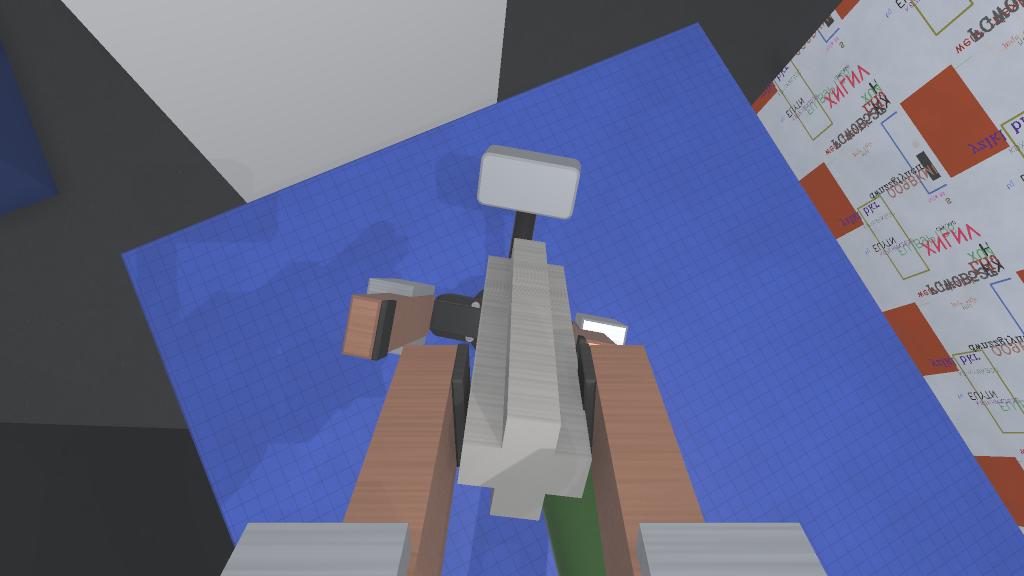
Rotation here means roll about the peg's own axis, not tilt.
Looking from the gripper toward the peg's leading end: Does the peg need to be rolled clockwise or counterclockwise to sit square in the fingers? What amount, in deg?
counterclockwise, 9 deg
